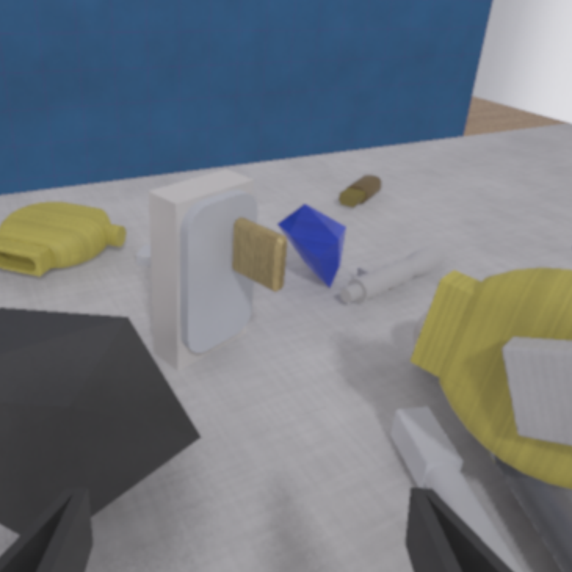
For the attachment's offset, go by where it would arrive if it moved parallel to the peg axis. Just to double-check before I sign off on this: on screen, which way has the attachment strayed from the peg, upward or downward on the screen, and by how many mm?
Upward, 6 mm
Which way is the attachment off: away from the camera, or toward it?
toward
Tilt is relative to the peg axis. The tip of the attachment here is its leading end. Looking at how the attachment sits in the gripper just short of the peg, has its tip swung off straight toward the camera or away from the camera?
Its tip has swung 7.0° toward the camera.
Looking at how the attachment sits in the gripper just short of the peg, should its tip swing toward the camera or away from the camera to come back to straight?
Its tip should swing 7.0° away from the camera.
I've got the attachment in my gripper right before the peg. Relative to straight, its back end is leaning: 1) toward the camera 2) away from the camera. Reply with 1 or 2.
2
